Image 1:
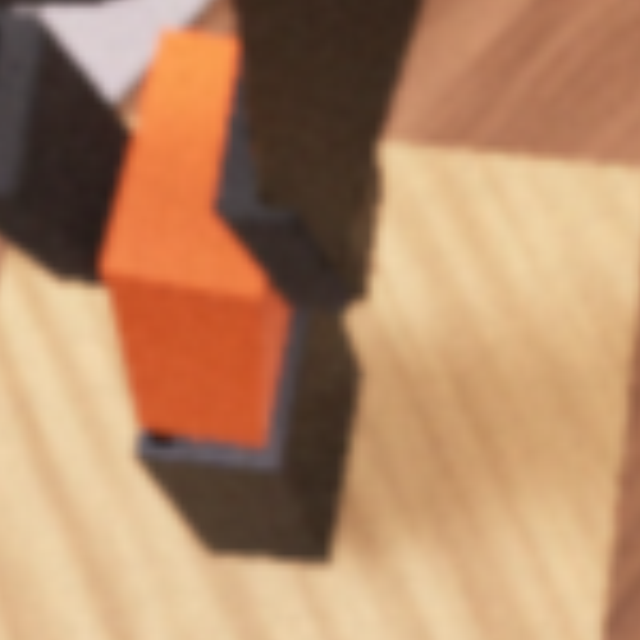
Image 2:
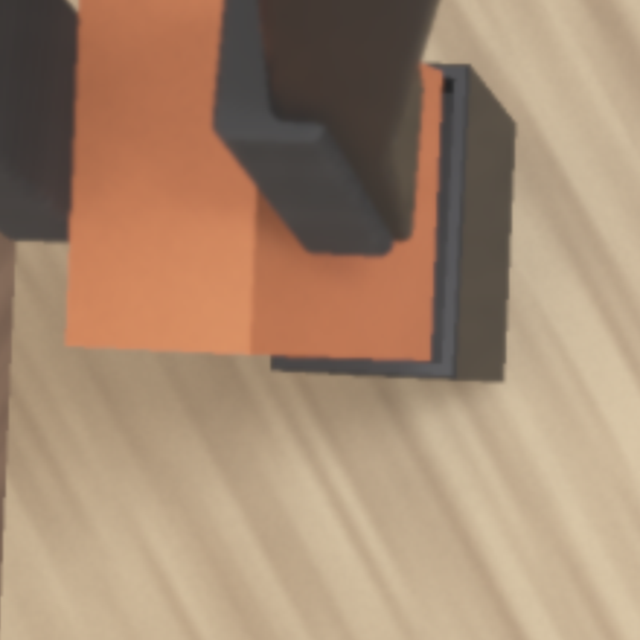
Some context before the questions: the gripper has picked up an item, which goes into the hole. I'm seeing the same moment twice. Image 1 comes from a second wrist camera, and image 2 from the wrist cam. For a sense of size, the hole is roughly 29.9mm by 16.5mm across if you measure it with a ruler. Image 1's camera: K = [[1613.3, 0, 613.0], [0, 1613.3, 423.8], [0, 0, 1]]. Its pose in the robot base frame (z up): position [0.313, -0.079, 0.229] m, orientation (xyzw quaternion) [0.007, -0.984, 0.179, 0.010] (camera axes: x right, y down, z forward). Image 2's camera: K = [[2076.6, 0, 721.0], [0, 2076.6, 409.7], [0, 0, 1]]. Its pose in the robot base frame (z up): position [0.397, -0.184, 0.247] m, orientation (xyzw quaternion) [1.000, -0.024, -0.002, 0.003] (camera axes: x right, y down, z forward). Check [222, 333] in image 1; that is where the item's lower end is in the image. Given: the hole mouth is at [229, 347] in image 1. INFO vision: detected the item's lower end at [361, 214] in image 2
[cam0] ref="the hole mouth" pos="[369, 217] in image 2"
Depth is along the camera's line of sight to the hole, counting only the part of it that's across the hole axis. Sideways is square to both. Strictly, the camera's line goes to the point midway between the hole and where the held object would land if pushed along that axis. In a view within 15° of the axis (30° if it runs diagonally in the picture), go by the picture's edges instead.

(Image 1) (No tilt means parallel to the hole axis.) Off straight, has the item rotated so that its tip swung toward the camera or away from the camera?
Away from the camera

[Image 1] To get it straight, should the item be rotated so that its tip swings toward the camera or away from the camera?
Toward the camera

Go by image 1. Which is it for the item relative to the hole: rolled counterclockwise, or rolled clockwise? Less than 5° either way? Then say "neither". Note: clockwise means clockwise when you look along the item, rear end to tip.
neither

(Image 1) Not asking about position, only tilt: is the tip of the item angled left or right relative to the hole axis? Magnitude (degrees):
Left, 8.5°

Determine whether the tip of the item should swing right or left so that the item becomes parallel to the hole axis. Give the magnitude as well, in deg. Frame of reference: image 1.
Right, 8.5°

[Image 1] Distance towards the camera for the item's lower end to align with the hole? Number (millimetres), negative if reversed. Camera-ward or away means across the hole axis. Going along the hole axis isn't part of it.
0.0
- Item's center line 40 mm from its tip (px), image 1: [211, 187]
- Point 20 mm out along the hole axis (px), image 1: [196, 282]
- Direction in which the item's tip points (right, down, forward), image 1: [-0.19, 0.34, 0.92]
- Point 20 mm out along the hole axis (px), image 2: [332, 199]
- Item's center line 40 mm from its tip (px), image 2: [195, 175]
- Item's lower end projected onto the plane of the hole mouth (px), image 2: [369, 217]
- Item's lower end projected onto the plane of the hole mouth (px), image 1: [229, 346]

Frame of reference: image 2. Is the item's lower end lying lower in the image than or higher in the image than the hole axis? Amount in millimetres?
0.0 mm
